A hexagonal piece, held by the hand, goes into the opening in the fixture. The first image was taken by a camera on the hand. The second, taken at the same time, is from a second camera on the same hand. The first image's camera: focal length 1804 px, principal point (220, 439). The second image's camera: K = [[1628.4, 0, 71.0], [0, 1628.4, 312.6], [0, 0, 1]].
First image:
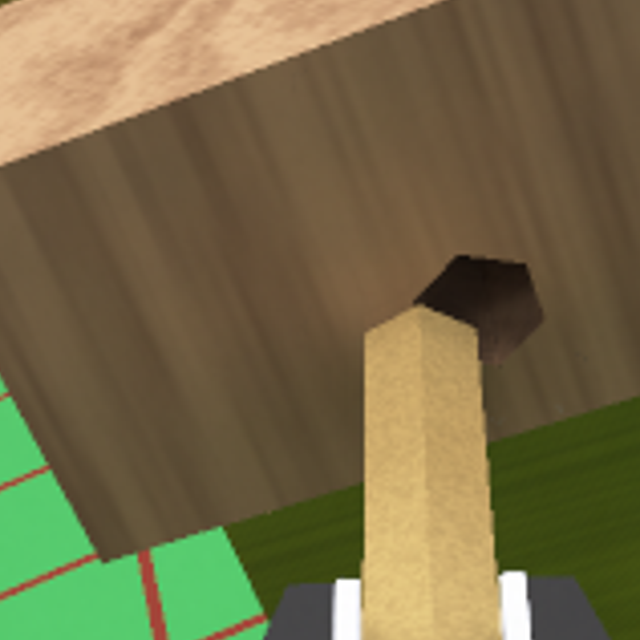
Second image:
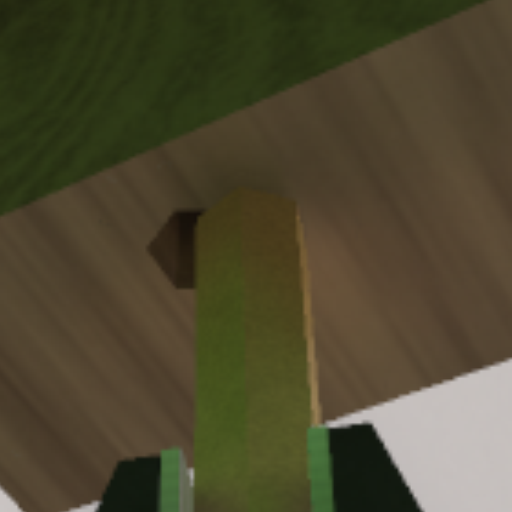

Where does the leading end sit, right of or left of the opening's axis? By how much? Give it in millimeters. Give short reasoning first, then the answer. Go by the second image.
Leading end at (251, 228), opening at (205, 250)
Gap along the axis ≈ 1.4 mm
Pushed straight in, it lands at (251, 219)
Its miss has a component of 45.2 px right
Scale that way ≈ 9.91 px/mm
Offset = 45.2 / 9.91 = 4.6 mm
Answer: 4.6 mm right
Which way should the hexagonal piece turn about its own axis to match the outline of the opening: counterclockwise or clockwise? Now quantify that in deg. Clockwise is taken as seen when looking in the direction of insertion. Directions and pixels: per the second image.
17 deg counterclockwise
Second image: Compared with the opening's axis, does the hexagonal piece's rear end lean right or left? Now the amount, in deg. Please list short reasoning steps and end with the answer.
Leading end at (251, 228)
30 mm back along its center line: (258, 430)
If it were straight, that would be at (249, 452)
The difference has a component of 8.9 px right
At about 11.74 px/mm, that's 8.9 / 11.74 = 0.8 mm
Its rear end leans asin(0.8 / 30) = 2° that way, so its leading end points left
Answer: 2 deg right
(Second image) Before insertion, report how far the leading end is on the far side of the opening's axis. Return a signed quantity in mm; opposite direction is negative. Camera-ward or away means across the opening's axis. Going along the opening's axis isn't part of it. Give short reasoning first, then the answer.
The second image: leading end at (251, 228), opening at (205, 250)
The first image: leading end at (421, 352), opening at (479, 311)
Let g be the gap along the axis, d the offset away from the second image's camera, and s the offset to the right in the second image
s ≈ 4.6 mm
In the second image it looks -2.3 mm out along the axis: 0.65 g + 0.76 d - 0.02 s = -2.3
In the first image it looks 2.7 mm out along the axis: 0.49 g - 0.81 d - 0.32 s = 2.7
Solving: g = 1.5 mm, d = -4.2 mm
Answer: -4.2
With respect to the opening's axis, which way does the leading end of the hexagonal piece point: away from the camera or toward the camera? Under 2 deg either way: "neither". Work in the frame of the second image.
Away
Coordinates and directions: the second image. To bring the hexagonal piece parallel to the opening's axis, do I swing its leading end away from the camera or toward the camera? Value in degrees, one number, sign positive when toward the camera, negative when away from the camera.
+5
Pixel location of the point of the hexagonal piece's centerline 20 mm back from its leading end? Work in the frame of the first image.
(426, 493)
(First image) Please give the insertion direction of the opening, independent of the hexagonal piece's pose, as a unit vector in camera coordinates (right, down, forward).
[0.03, -0.54, 0.84]
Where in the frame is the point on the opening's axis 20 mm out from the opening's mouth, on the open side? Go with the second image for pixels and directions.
(199, 390)
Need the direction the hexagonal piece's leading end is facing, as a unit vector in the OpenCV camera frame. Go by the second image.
[0.07, -0.61, 0.79]
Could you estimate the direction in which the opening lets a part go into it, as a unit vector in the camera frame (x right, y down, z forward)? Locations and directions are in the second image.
[0.09, -0.68, 0.73]
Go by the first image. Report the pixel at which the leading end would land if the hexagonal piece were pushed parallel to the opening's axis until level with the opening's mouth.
(420, 345)
